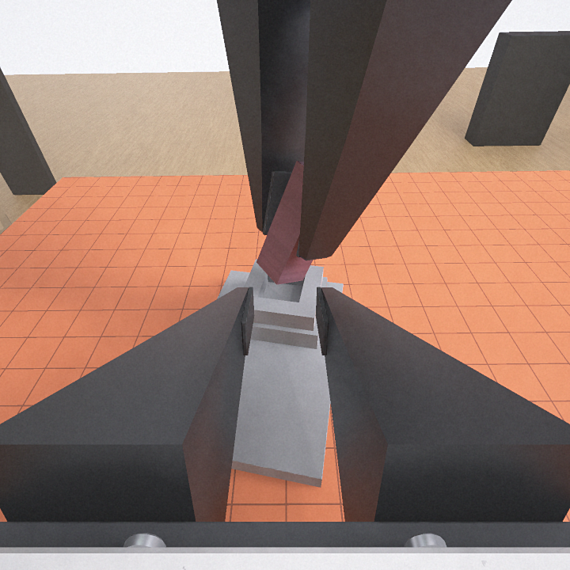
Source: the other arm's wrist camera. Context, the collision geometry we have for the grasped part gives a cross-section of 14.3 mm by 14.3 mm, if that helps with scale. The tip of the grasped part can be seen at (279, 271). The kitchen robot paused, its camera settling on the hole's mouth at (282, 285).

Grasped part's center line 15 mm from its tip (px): (293, 240)
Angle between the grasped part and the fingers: 13°
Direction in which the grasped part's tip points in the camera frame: [-0.36, 0.77, 0.53]
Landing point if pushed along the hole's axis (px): (280, 285)
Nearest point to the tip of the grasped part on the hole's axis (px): (281, 272)
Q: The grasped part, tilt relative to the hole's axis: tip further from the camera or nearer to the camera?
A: Nearer
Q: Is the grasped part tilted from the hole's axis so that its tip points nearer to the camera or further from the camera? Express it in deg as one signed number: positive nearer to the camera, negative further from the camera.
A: +7
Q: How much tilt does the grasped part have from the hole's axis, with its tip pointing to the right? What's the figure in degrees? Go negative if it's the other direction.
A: -22
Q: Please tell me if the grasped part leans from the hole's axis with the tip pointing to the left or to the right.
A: Left
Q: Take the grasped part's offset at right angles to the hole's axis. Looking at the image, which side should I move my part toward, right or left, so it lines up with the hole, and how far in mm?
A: Right, 1 mm
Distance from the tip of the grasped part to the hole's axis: 1 mm
